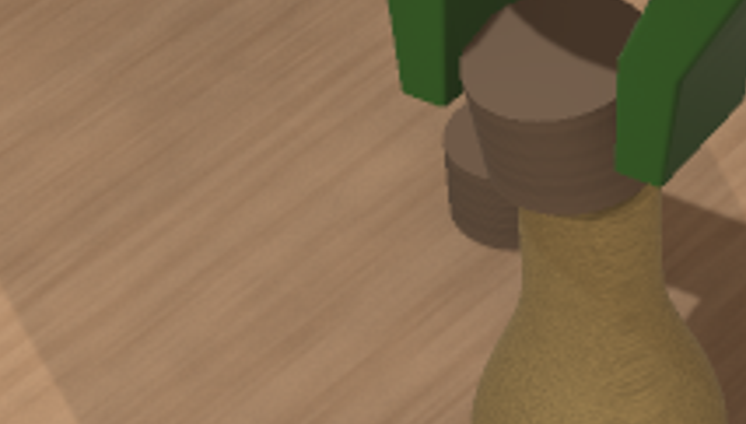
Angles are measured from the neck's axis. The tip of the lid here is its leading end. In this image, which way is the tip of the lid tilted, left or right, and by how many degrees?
Right, 8.1 degrees
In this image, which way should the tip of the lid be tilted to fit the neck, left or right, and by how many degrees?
Left, 8.1 degrees
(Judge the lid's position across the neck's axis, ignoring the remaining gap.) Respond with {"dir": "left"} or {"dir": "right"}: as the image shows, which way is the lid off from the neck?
{"dir": "left"}
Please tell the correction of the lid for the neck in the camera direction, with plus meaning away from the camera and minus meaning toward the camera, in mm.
+5 mm
